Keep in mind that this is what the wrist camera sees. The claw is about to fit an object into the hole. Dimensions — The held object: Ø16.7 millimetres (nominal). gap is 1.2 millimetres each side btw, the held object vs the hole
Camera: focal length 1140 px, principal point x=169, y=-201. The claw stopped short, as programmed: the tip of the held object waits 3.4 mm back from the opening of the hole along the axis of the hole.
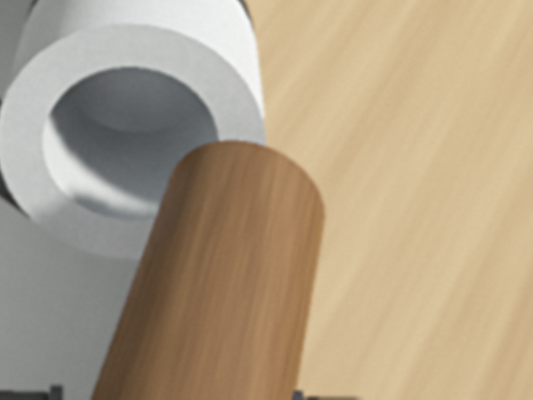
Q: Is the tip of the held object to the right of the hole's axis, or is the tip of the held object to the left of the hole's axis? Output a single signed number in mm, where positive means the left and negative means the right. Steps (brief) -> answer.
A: Tip at x=248, y=192, hole at x=131, y=145
Gap along the axis ≈ 3.4 mm
Pushed straight in, it lands at x=247, y=173
Its miss has a component of 116.0 px to the right
Scale that way ≈ 9.26 px/mm
Offset = 116.0 / 9.26 = 12.5 mm
So: -12.5

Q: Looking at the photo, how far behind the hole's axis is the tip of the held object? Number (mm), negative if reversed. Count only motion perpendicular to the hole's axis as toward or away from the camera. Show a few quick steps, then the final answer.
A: Tip at x=248, y=192, hole at x=131, y=145
Gap along the axis ≈ 3.4 mm
Pushed straight in, it lands at x=247, y=173
Its miss has a component of 27.7 px away from the viewer
Scale that way ≈ 8.05 px/mm
Offset = 27.7 / 8.05 = 3.4 mm
So: 3.4

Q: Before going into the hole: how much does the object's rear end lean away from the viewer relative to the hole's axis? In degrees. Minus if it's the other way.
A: 6

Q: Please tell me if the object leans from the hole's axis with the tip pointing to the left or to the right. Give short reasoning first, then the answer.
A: Tip at x=248, y=192
20 mm back along its center line: x=208, y=344
If it were straight, that would be at x=260, y=330
The difference has a component of 51.0 px to the left
At about 11.21 px/mm, that's 51.0 / 11.21 = 4.5 mm
Its rear end leans asin(4.5 / 20) = 13° that way, so its tip points to the right
So: Right
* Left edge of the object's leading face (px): x=190, y=182
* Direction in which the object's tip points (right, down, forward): [0.24, -0.37, 0.90]
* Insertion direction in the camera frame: [0.02, -0.28, 0.96]
